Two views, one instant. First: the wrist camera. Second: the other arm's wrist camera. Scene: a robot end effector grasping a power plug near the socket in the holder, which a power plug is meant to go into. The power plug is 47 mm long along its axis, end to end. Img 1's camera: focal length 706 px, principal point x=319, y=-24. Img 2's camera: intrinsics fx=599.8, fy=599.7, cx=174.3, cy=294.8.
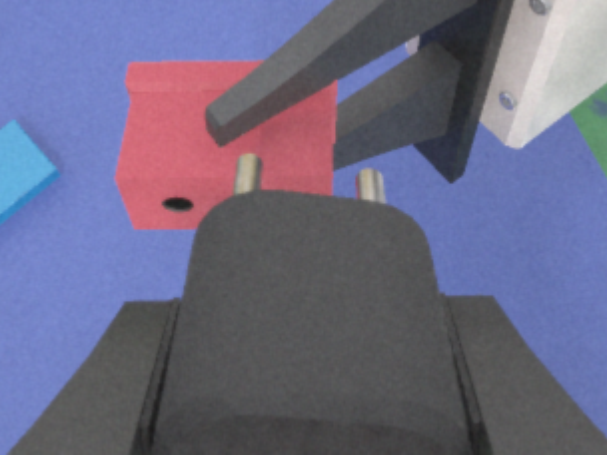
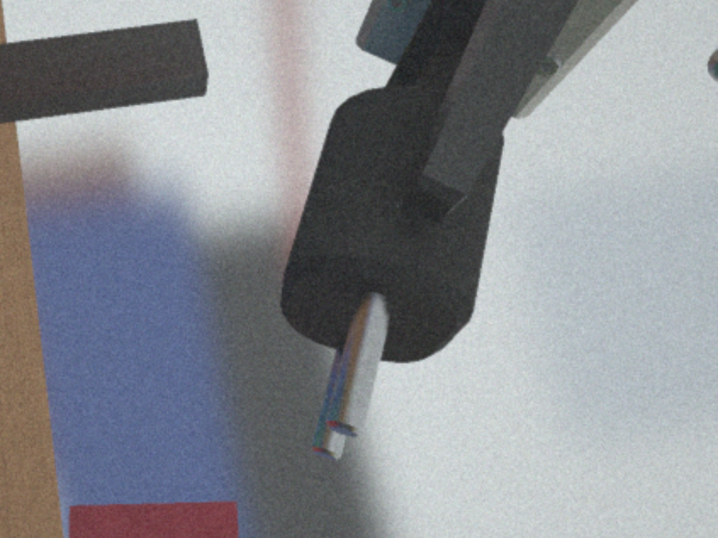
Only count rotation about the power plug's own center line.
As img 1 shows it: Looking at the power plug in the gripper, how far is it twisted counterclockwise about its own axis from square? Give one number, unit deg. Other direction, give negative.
-9
